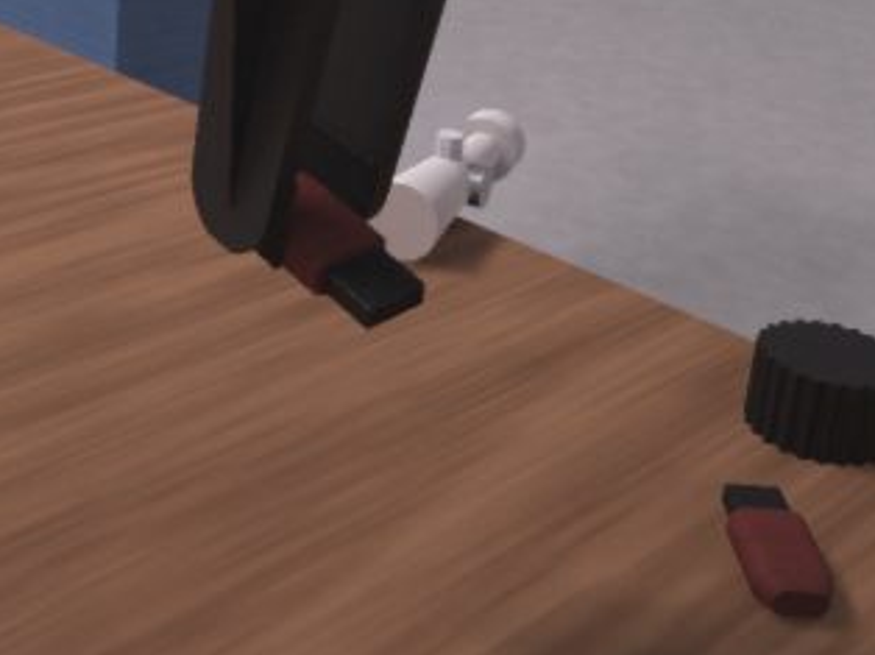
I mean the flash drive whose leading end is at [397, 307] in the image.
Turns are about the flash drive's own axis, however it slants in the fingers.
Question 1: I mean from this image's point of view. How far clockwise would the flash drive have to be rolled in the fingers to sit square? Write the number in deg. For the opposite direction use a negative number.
+9

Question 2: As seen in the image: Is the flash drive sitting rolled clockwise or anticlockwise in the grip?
anticlockwise
